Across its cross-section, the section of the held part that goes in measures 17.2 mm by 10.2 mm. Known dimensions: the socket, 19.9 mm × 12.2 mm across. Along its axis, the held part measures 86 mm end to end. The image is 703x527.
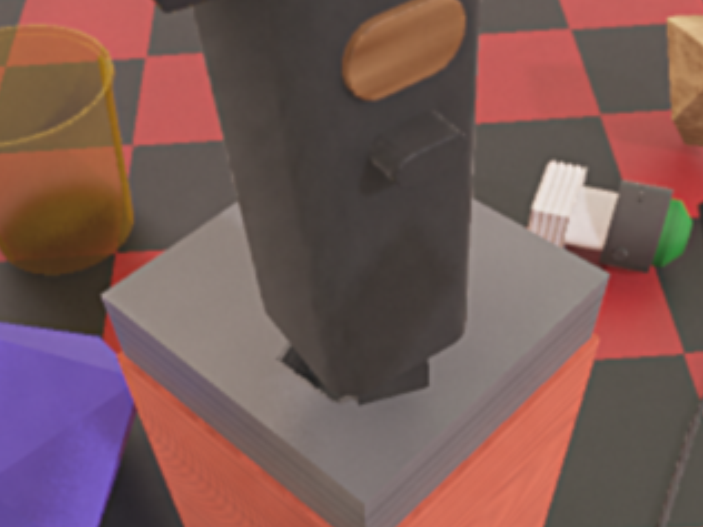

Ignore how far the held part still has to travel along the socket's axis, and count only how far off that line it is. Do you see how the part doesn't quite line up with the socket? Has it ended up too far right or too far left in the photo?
It's ended up too far right.
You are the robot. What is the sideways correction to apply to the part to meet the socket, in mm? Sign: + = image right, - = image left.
-5.0 mm
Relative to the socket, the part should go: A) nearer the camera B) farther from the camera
B
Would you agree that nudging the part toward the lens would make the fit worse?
Yes
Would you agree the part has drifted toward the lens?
Yes
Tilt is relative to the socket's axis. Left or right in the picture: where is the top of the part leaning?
Left
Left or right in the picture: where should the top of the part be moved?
Right
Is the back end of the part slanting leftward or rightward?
It slants leftward.
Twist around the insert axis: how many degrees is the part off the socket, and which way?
14°, clockwise
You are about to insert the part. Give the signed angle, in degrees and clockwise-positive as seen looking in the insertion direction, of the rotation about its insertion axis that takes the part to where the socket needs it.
-14°
